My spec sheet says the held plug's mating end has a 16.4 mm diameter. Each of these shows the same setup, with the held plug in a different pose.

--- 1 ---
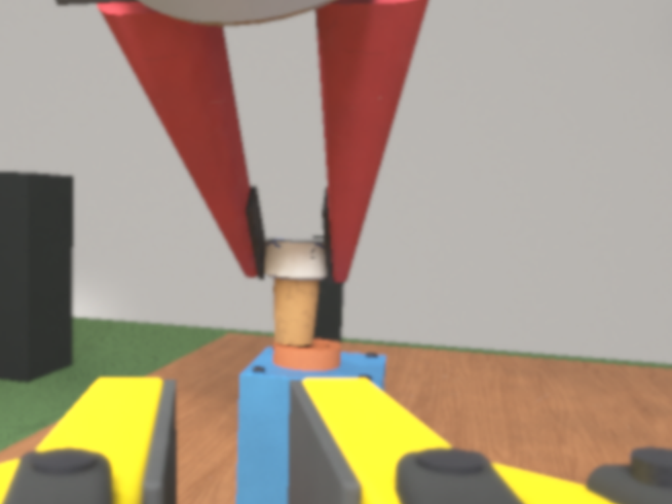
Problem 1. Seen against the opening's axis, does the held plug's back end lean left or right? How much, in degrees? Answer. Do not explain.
Right, 0.1°
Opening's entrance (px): (307, 344)
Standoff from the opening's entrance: 0.9 mm

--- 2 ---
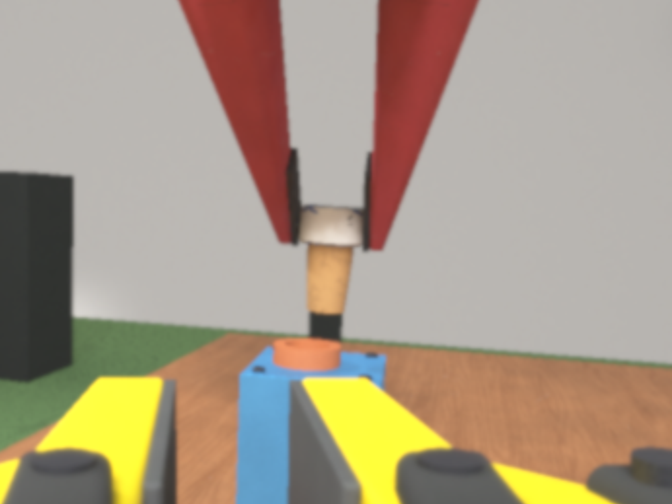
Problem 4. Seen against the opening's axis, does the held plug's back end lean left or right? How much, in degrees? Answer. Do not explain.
Right, 2.3°
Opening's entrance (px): (307, 344)
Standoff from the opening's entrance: 13.1 mm
